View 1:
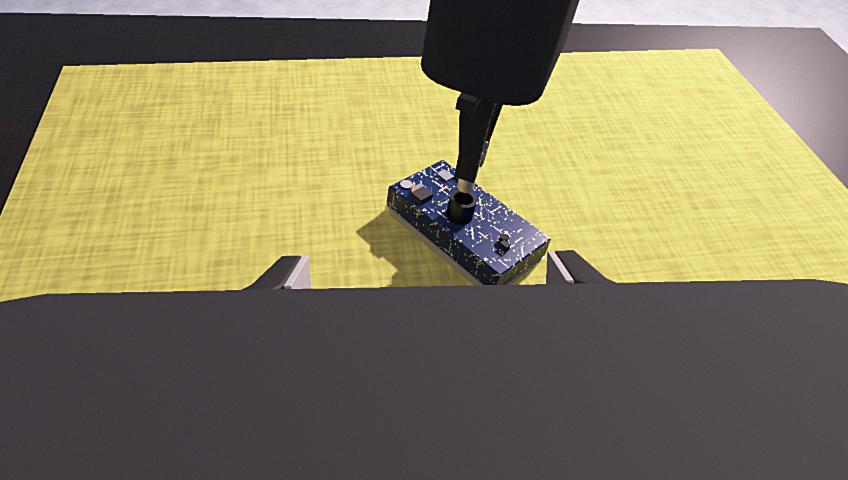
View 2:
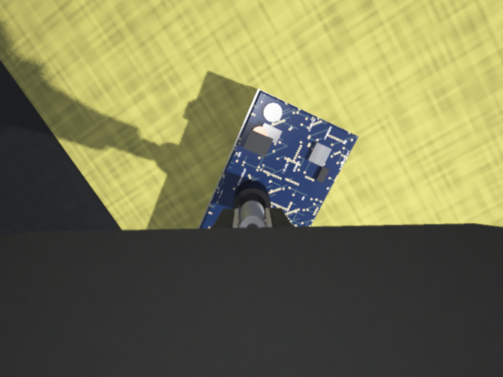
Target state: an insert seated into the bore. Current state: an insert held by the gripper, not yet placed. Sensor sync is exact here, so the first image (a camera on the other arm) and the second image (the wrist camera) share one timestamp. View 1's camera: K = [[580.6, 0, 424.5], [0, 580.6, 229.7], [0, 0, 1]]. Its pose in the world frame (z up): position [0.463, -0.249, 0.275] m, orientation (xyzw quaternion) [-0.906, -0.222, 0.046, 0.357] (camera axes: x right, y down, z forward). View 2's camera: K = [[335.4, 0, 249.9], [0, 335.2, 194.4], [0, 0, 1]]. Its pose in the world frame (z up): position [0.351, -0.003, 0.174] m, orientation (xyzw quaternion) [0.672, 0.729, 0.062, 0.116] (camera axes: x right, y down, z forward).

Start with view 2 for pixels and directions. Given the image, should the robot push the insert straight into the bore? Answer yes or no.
Yes. It's lined up and straight, so slide it straight in.
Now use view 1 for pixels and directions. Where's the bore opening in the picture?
(463, 198)
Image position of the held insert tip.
(465, 187)
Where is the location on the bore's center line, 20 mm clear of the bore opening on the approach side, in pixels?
(470, 171)
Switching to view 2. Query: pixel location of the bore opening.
(252, 206)
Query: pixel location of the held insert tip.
(252, 211)
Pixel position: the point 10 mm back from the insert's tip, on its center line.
(252, 220)
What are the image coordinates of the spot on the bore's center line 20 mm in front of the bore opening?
(252, 223)
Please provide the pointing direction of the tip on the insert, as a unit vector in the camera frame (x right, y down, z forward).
[0.00, -0.28, 0.96]
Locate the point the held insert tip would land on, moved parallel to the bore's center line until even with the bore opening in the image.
(252, 205)
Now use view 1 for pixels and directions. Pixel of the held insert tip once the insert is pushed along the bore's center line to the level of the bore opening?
(462, 197)
